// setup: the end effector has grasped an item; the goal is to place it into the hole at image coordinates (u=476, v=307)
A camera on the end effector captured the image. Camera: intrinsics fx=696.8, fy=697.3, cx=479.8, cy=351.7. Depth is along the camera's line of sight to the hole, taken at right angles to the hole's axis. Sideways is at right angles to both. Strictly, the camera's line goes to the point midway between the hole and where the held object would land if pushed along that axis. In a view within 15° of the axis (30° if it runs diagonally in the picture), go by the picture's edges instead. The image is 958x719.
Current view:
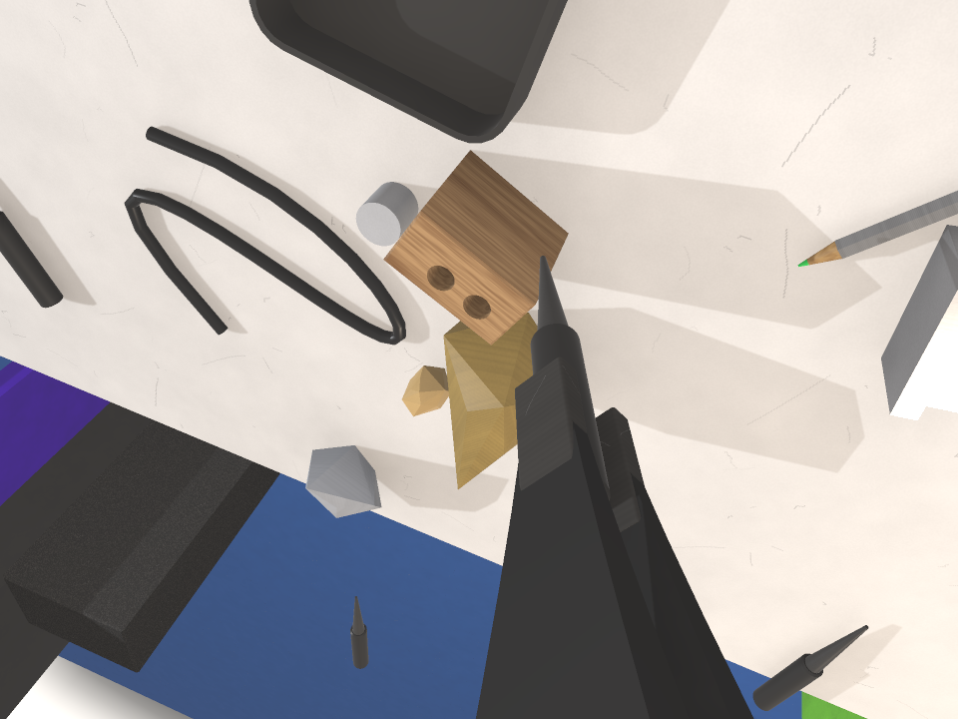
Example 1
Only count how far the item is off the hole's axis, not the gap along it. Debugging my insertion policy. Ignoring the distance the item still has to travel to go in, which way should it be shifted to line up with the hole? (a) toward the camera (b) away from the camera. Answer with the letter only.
b

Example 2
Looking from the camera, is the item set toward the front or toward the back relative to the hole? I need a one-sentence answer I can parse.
It is set toward the front.

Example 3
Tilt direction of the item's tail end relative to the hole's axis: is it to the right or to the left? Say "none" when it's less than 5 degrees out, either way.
right

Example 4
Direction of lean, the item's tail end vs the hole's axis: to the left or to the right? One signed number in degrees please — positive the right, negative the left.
14

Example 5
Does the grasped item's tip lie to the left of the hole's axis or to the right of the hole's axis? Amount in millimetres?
right, 11.7 mm

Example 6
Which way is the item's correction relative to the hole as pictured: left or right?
Left

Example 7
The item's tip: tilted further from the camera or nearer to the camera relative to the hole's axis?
further
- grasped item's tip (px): (542, 258)
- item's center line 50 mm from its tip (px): (555, 345)
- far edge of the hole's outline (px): (471, 317)
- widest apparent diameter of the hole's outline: 29 px
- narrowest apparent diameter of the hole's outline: 22 px
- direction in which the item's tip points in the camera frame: [0.01, -0.56, 0.83]
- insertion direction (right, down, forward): [0.32, -0.61, 0.72]
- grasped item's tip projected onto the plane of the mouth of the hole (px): (544, 255)
